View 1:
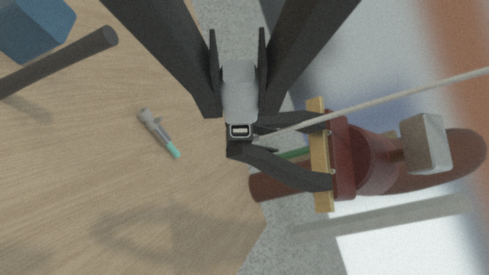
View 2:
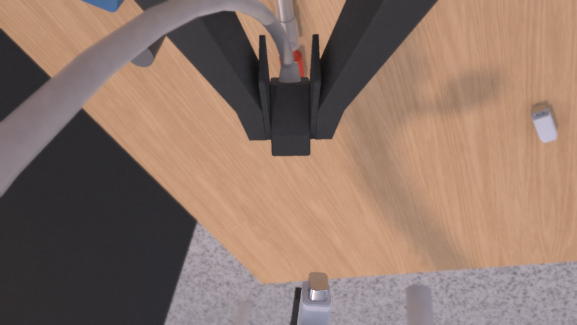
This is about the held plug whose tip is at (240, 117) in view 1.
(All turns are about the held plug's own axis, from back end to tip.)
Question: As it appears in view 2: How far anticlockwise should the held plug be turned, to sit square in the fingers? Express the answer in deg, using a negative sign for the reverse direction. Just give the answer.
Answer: 0

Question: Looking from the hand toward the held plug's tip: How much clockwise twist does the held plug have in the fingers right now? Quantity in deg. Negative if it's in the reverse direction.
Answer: 0

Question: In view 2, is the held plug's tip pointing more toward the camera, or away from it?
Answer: Toward
